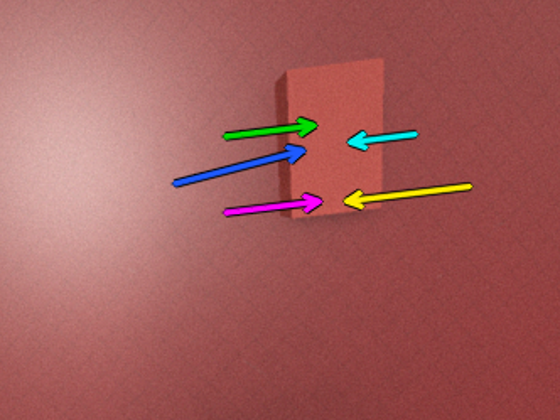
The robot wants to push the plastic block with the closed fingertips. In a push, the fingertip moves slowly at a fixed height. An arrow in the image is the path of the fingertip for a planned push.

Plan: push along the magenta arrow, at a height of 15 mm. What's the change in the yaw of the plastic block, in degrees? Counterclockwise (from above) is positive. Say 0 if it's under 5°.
30
